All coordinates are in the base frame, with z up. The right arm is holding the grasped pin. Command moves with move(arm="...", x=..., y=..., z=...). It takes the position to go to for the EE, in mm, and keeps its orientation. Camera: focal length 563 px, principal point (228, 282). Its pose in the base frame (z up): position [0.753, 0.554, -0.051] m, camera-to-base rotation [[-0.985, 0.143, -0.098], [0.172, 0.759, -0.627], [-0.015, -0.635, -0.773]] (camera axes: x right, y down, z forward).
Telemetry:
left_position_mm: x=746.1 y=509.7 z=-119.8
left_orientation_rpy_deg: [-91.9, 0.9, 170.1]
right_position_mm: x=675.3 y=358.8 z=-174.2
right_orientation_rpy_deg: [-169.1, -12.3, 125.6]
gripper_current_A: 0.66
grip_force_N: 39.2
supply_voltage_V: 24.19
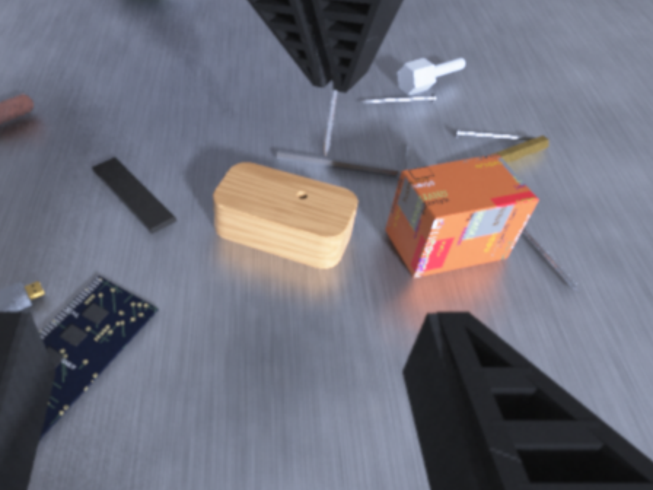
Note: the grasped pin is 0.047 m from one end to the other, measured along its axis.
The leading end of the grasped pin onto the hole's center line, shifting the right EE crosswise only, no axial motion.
move(arm="right", x=682.2, y=353.9, z=-174.2)
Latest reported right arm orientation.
[-169.1, -12.3, 125.6]
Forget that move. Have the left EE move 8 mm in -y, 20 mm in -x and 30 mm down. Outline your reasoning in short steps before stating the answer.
Now at x=746.1 y=509.7 z=-119.8
Move by x=-20.0 y=-8.0 z=-30.0
x: 746.1 - 20.0 = 726.1
y: 509.7 - 8.0 = 501.7
z: -119.8 - 30.0 = -149.8
So: move(arm="left", x=726.1, y=501.7, z=-149.8)
